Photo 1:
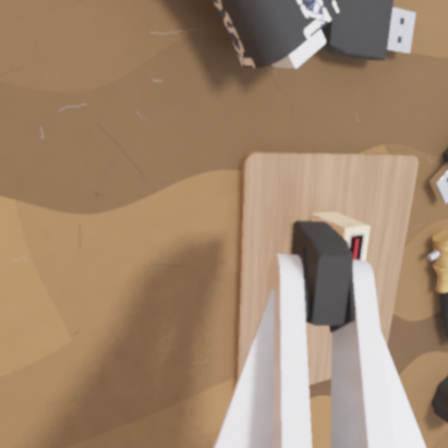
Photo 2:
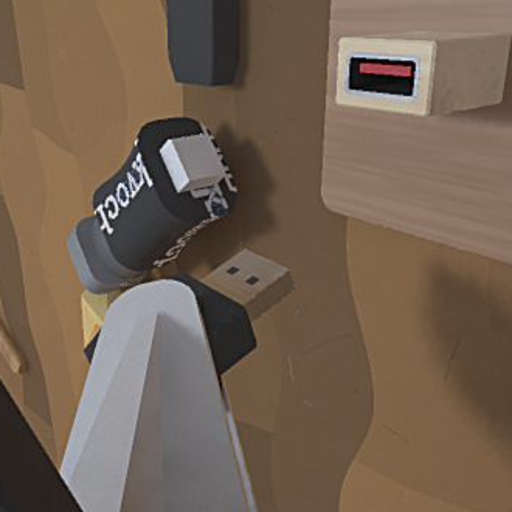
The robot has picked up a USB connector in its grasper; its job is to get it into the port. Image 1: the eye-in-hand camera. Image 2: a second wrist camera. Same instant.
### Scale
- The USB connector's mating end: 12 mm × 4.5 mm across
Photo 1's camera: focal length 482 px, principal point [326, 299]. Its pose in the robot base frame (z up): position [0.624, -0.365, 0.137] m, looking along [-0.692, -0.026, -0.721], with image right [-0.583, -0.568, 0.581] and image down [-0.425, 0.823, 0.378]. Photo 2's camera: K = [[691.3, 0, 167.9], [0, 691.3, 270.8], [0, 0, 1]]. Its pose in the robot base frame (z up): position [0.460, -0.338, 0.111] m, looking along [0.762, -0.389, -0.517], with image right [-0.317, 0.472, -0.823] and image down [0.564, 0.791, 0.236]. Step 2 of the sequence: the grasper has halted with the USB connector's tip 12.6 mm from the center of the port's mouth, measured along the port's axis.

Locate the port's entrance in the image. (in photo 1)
[355, 253]
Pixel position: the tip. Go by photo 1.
[296, 244]
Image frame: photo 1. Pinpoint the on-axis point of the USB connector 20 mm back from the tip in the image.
[315, 269]
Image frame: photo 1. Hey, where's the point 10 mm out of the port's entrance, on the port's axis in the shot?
[374, 263]
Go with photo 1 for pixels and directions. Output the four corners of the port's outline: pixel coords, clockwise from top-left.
[351, 236], [363, 234], [358, 270], [346, 272]
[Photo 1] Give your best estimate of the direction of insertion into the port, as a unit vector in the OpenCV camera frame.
[-0.58, -0.38, 0.72]
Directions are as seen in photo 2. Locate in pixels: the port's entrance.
[380, 76]
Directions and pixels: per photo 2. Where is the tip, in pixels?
[269, 267]
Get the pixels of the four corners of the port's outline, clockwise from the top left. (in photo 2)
[350, 56], [416, 61], [413, 96], [348, 89]
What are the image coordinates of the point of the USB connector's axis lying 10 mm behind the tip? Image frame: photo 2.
[226, 299]
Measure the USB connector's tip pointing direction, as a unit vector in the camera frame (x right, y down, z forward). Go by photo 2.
[0.77, -0.54, 0.33]
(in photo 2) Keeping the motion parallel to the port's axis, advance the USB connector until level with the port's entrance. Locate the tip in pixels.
[321, 251]
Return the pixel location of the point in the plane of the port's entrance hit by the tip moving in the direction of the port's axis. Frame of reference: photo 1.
[273, 231]
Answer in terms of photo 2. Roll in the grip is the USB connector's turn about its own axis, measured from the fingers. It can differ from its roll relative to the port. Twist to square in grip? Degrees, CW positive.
+3°
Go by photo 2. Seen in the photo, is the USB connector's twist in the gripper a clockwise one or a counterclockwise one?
It's a counterclockwise twist.
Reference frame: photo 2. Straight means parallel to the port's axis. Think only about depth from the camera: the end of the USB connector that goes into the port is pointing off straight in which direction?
Toward the camera
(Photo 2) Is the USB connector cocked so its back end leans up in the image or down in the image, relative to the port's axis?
Down
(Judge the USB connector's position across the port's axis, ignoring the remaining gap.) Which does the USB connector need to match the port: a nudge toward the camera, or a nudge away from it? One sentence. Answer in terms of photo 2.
It needs a nudge toward the camera.
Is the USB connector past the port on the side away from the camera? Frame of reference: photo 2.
Yes
